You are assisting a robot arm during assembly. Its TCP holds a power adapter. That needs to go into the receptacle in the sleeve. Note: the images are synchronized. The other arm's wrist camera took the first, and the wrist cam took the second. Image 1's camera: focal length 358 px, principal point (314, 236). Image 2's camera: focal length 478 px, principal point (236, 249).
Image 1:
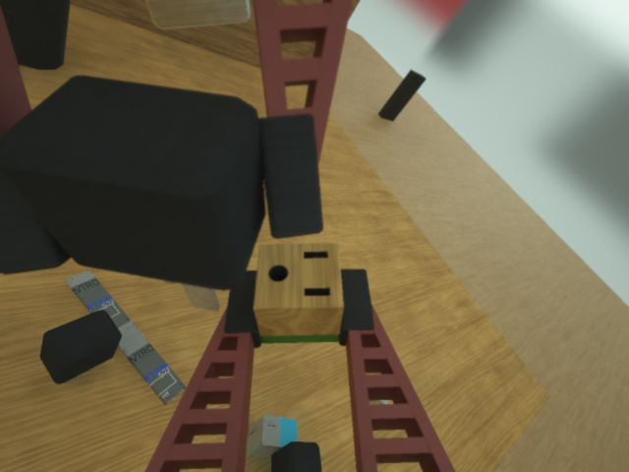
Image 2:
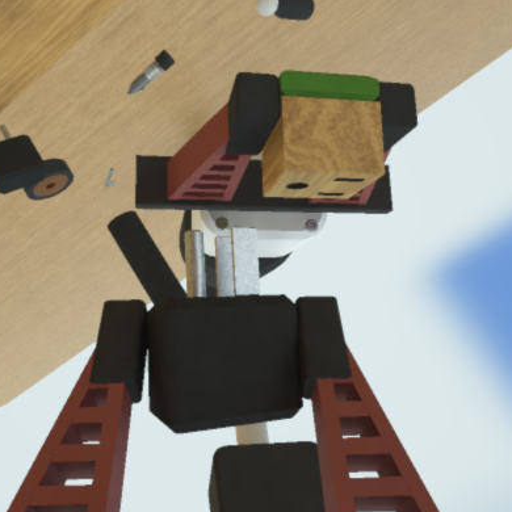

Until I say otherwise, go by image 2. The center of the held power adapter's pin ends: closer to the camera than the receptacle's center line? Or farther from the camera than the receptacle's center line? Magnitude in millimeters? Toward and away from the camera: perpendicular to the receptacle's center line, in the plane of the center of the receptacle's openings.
farther, 2.4 mm
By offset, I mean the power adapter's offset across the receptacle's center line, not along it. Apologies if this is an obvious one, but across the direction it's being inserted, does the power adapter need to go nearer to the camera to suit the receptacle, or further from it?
nearer
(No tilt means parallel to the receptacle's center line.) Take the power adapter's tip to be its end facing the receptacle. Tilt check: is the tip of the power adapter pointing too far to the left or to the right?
left
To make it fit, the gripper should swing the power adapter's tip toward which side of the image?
Right
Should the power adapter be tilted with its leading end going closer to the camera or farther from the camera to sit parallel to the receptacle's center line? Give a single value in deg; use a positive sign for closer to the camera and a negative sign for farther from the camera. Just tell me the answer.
-1
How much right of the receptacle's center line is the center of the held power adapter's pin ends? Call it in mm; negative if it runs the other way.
-26.8
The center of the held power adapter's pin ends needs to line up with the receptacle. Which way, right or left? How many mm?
right, 26.8 mm
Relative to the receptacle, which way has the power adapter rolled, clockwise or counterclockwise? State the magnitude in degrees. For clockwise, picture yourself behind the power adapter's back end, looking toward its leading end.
clockwise, 11°
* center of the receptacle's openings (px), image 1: (298, 272)
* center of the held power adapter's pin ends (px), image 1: (195, 281)
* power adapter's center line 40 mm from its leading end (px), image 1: (144, 151)
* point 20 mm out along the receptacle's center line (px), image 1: (297, 228)
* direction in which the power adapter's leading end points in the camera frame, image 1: [-0.05, 0.63, 0.78]
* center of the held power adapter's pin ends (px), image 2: (215, 231)
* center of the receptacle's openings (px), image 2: (319, 186)
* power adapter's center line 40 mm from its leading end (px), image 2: (223, 391)
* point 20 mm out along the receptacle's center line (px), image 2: (323, 265)
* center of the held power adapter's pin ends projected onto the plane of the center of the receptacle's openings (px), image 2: (215, 193)
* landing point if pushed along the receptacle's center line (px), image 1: (204, 301)
